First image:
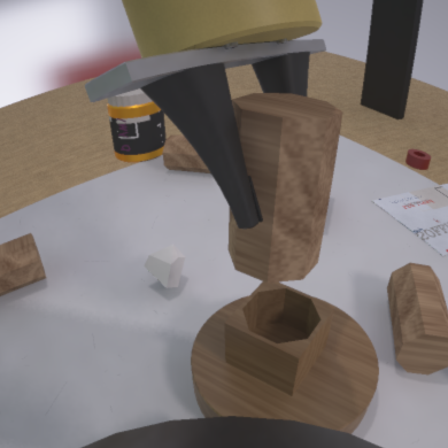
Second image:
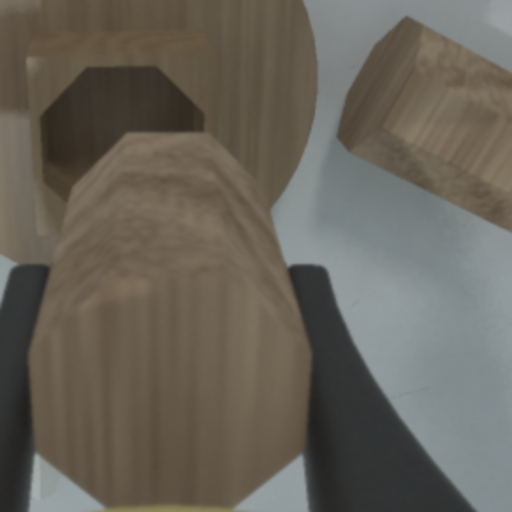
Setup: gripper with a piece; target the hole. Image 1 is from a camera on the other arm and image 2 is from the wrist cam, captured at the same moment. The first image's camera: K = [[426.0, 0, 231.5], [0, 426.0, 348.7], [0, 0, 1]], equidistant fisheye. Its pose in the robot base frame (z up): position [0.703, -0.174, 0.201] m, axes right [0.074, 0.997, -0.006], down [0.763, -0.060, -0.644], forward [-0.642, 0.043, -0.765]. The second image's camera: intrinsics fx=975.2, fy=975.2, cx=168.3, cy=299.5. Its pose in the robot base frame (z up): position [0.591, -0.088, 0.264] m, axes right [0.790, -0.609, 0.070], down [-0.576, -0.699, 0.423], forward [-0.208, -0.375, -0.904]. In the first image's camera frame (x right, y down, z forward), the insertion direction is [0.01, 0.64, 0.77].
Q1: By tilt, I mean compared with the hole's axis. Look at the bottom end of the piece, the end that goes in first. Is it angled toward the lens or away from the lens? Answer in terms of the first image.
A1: toward
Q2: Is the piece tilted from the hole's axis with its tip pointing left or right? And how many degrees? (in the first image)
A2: left, 1 deg
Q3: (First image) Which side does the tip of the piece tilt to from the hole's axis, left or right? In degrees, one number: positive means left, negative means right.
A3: 1
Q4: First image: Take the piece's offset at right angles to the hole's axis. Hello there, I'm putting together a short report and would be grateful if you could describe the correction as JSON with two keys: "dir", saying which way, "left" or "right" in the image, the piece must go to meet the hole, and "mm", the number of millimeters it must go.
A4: {"dir": "right", "mm": 6.4}
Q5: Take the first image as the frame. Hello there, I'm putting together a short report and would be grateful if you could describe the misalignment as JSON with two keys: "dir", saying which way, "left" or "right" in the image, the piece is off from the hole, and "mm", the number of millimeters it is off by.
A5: {"dir": "left", "mm": 6.4}
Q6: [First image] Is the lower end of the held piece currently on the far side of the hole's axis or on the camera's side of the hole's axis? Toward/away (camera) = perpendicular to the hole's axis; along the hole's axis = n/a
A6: camera's side
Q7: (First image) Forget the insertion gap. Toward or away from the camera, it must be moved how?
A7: Away from the camera
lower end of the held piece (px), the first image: (272, 256)
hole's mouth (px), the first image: (281, 314)
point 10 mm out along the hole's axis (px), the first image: (283, 299)
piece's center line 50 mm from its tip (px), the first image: (283, 144)
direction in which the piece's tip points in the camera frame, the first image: [-0.03, 0.69, 0.73]
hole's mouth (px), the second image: (123, 148)
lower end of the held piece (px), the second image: (167, 224)
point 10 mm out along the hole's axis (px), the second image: (124, 161)
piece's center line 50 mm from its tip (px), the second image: (169, 348)
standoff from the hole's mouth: 39.1 mm
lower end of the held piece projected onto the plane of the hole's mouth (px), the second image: (155, 163)
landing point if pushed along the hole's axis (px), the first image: (267, 320)
